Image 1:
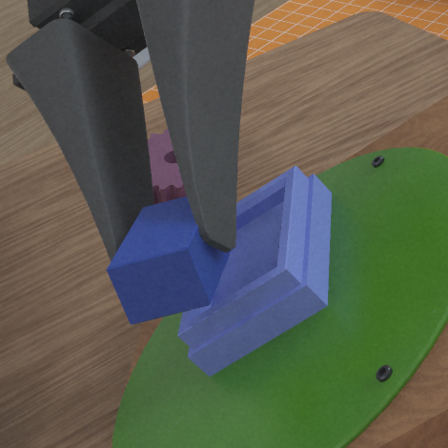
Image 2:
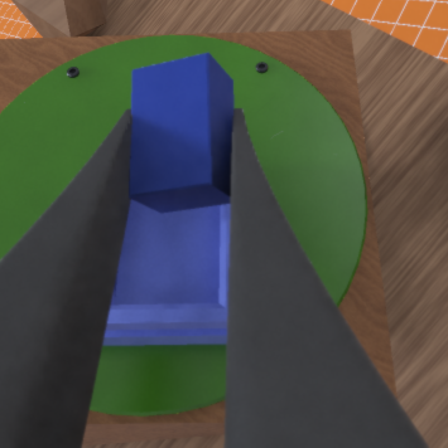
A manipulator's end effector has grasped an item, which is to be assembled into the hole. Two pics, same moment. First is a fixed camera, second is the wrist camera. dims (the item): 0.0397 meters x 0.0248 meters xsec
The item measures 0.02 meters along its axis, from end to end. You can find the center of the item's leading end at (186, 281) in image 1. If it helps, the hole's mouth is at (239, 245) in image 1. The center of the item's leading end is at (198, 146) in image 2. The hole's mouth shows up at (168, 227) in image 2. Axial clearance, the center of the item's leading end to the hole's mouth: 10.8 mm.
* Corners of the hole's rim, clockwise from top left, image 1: (210, 227), (281, 182), (272, 265), (193, 314)
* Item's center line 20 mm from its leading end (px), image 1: (163, 226)
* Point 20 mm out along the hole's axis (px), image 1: (199, 205)
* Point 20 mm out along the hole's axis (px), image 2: (158, 198)
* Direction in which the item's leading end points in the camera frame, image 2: [0.35, 0.32, 0.88]
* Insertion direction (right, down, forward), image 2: [0.03, 0.51, 0.86]
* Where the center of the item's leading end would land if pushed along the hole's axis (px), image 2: (201, 163)
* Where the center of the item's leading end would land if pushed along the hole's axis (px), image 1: (209, 302)

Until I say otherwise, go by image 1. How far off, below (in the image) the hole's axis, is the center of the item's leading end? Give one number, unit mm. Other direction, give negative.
19.5

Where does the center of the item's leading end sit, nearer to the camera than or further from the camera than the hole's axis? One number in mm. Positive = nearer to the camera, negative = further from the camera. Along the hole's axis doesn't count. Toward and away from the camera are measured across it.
14.1

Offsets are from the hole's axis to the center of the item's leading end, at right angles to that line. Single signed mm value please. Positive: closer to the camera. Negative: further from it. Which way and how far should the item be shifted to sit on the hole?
-14.1

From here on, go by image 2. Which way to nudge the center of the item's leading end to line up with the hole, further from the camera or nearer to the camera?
Nearer
